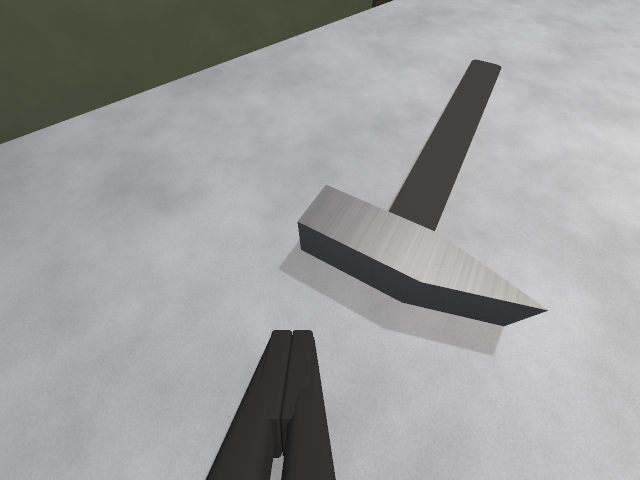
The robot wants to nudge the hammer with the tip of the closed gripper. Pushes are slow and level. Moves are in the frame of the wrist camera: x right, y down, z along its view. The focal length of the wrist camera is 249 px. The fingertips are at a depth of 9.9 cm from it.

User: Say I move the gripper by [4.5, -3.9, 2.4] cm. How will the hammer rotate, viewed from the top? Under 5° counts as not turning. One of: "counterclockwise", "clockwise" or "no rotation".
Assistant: no rotation

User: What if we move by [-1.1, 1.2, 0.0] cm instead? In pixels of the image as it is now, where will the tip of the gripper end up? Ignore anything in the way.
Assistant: [264, 377]

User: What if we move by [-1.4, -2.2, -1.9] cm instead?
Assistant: [242, 303]

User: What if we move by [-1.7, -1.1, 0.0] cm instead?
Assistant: [249, 319]
